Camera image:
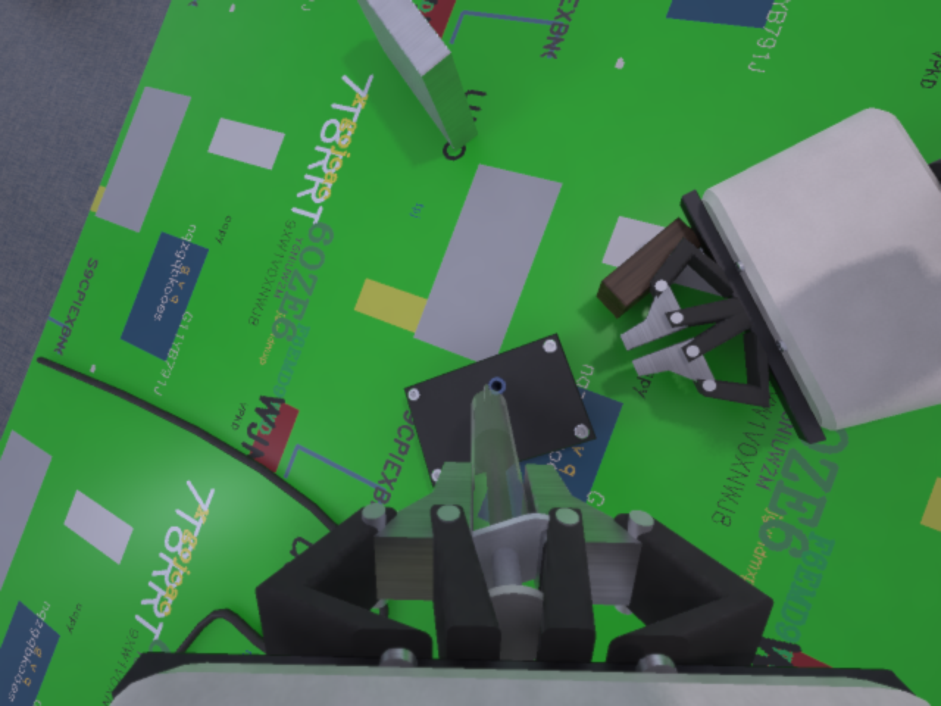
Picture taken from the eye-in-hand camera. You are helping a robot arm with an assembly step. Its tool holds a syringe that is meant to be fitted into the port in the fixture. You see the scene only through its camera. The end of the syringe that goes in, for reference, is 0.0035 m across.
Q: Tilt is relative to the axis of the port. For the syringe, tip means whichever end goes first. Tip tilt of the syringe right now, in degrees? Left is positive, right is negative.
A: +13°
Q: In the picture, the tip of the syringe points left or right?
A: left
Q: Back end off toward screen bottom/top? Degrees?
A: Toward screen bottom, 23°
